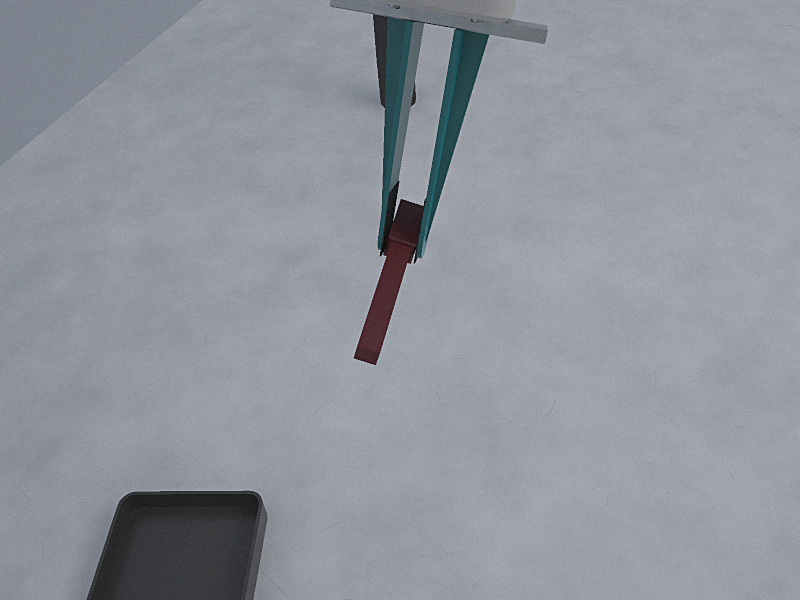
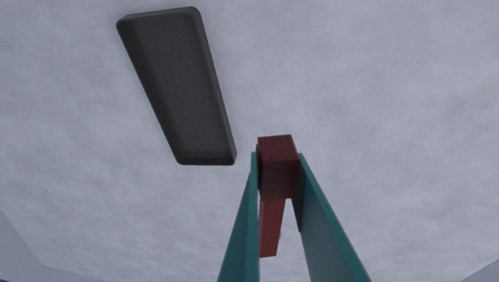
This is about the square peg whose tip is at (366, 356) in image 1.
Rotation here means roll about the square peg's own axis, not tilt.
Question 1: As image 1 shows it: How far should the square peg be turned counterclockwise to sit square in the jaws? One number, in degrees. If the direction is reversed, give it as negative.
9
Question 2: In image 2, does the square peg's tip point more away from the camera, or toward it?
Away
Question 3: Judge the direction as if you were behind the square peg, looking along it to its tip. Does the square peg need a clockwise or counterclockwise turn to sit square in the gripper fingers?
Clockwise
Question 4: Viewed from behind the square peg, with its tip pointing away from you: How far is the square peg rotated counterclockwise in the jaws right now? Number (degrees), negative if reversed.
9
